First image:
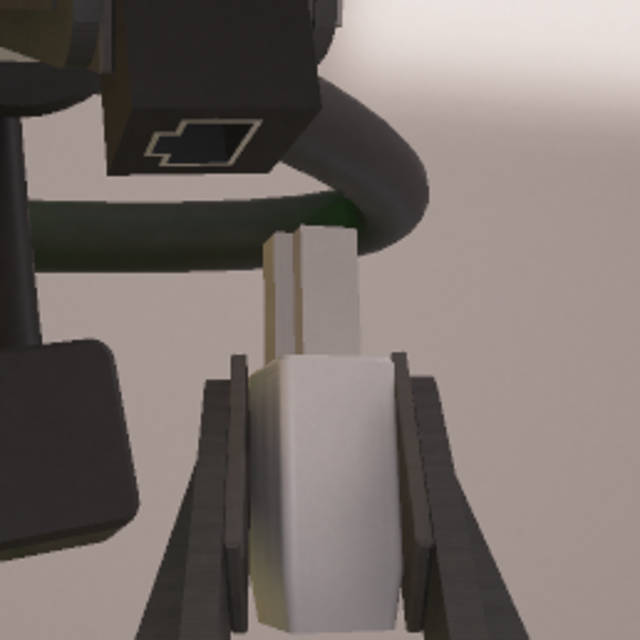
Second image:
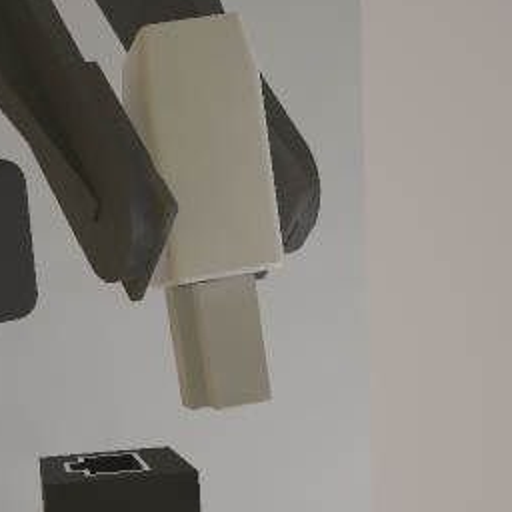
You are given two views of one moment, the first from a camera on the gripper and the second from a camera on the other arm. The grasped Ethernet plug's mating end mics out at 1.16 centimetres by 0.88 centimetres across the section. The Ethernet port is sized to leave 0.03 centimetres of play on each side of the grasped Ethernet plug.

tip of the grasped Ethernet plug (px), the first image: (313, 239)
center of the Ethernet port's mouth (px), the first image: (208, 144)
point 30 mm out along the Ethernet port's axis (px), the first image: (236, 426)
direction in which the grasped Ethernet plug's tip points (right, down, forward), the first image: [-0.01, -0.96, 0.28]
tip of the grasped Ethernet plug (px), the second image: (230, 400)
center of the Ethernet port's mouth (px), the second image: (112, 463)
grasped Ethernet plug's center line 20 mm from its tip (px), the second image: (206, 237)
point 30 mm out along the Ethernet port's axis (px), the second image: (96, 238)
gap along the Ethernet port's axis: 8.4 mm
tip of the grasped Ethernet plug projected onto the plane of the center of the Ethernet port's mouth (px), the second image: (233, 467)
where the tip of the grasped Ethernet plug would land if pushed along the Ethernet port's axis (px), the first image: (305, 172)

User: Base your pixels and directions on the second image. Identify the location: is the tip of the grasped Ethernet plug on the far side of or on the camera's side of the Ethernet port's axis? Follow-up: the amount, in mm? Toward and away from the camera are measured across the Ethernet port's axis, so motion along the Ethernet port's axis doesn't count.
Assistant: camera's side, 7.1 mm

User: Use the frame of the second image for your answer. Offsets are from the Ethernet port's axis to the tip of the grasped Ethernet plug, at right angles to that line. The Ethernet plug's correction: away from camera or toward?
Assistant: Away from the camera.

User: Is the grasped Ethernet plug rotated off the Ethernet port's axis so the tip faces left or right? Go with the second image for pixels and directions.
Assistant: right

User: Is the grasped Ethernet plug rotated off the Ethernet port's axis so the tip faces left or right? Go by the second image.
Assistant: right

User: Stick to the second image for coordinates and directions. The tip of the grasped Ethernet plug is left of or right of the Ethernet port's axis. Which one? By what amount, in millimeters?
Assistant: right, 15.6 mm

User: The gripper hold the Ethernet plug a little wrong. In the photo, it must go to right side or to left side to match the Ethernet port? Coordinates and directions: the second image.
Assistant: Left side

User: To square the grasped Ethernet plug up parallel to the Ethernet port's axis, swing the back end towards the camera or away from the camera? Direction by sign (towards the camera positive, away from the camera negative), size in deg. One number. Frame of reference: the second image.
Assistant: -1

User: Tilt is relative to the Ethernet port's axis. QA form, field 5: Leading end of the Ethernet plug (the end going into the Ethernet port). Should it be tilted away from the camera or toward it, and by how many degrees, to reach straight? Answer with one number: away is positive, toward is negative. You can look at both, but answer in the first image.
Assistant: -2°
